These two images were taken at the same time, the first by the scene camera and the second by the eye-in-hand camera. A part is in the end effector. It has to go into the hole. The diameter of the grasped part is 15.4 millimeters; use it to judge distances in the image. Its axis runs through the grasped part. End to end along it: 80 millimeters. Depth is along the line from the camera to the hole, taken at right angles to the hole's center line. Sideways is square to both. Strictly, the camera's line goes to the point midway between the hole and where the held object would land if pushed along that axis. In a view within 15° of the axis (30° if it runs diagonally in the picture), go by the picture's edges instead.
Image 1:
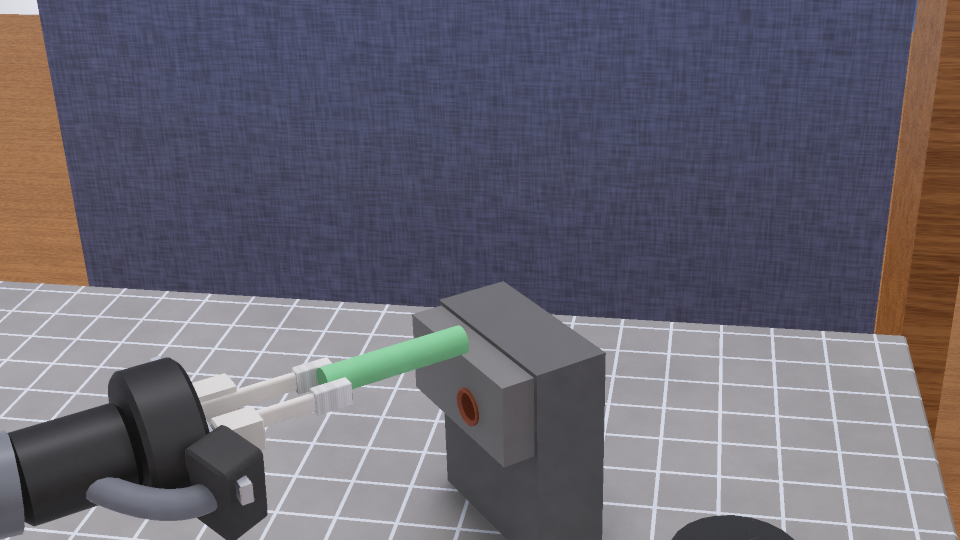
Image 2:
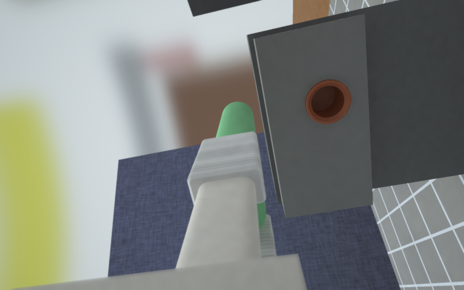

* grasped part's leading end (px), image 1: (461, 339)
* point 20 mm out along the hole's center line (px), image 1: (433, 418)
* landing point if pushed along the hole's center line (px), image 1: (465, 338)
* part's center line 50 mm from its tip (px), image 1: (376, 365)
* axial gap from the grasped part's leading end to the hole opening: 0.23 cm
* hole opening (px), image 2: (328, 102)

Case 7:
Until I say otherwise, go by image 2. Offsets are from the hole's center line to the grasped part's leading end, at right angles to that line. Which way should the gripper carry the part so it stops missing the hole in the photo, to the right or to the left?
It should carry it to the right.

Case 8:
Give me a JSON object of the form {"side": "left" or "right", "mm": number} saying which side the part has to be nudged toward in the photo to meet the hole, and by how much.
{"side": "right", "mm": 41.0}
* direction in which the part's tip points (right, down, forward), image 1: [0.86, -0.24, 0.45]
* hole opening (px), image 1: (466, 407)
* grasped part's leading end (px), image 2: (237, 117)
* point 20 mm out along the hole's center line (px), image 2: (342, 113)

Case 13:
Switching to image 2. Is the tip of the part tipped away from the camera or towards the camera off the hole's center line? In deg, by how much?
0 deg
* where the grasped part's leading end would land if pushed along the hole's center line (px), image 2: (237, 116)
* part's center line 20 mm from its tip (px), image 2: (236, 129)

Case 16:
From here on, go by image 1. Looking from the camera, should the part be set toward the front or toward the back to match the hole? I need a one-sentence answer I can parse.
It should be set toward the back.

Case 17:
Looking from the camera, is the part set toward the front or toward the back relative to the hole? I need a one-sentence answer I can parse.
It is set toward the front.
